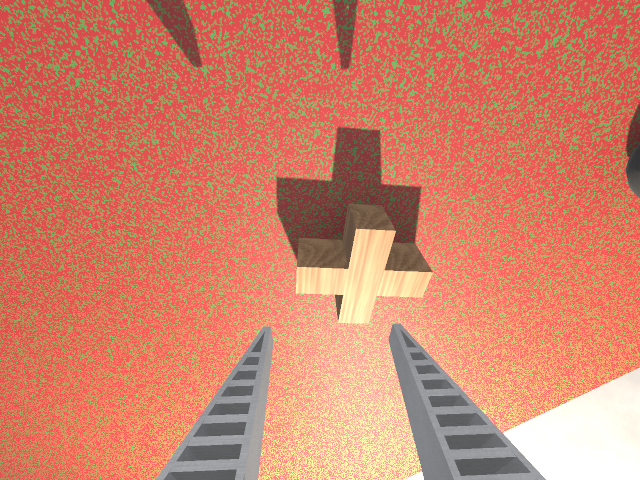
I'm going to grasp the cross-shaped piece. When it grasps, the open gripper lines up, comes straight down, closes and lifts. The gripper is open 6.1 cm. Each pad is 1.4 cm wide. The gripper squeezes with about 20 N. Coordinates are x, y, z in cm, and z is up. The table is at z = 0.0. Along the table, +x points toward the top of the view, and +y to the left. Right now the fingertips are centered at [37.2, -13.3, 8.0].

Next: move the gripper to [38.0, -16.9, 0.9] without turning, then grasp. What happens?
A finger hits the cross-shaped piece on the way in.
